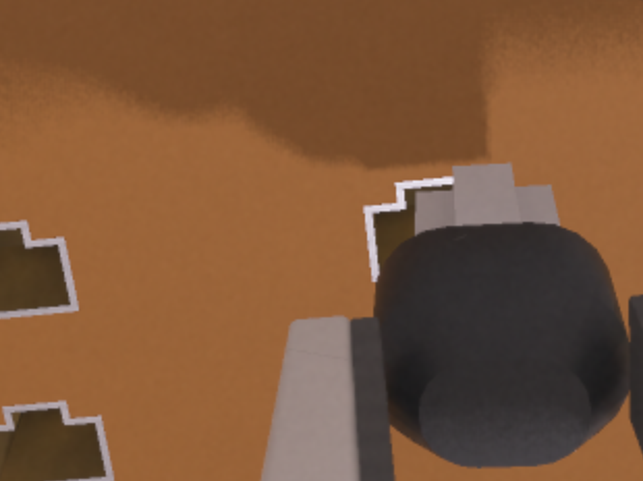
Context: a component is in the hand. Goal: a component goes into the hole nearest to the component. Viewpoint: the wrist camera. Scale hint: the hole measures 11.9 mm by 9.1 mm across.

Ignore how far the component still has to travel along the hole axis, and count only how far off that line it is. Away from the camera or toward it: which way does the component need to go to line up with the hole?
away
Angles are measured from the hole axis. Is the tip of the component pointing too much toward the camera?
No
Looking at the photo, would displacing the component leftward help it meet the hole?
Yes
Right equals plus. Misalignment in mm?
4.7 mm
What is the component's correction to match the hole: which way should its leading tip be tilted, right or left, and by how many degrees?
Left, 3 degrees
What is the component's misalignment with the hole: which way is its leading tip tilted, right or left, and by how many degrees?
Right, 3 degrees
